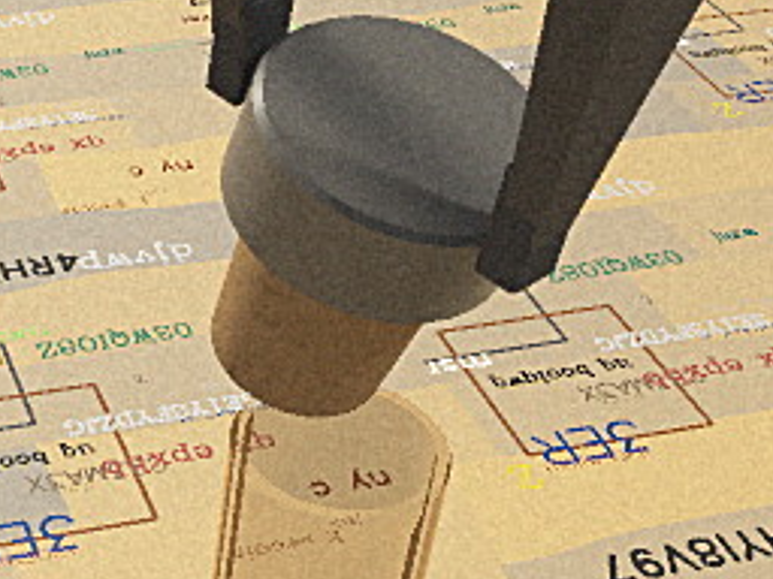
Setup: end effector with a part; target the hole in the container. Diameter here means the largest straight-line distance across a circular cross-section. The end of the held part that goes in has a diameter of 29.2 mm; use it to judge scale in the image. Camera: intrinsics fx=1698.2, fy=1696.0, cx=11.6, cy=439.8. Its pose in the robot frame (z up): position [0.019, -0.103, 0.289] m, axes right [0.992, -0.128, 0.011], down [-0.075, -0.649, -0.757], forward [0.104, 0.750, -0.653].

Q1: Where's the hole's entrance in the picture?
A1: x=340, y=444

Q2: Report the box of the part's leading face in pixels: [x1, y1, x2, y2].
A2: [211, 277, 383, 417]

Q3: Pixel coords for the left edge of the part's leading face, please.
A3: x=211, y=318

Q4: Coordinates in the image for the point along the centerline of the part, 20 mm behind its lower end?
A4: x=342, y=255

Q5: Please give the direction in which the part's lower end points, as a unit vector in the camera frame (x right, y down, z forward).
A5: [-0.18, 0.57, 0.80]

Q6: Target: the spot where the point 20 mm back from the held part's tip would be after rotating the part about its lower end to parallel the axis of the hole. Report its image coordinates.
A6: x=314, y=232

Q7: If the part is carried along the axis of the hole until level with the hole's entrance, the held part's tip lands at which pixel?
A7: x=280, y=452

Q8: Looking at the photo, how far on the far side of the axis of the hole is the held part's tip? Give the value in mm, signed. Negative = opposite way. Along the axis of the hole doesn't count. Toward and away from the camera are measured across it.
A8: -4

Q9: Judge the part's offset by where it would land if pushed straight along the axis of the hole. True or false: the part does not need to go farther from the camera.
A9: False

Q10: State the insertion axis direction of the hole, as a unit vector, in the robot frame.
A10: [0.00, 0.00, -1.00]

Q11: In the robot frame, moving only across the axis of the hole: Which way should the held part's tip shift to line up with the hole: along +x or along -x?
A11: +x

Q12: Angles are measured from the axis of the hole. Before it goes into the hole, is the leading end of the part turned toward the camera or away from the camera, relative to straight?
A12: away

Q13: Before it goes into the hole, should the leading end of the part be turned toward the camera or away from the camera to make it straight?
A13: toward

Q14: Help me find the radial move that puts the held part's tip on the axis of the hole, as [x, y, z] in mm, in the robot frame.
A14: [9.7, 0.8, 0.0]

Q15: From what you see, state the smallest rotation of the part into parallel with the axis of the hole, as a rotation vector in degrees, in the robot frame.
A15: [-14, -8, 0]

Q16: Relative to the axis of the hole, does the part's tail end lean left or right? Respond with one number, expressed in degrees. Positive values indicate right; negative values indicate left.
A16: +12
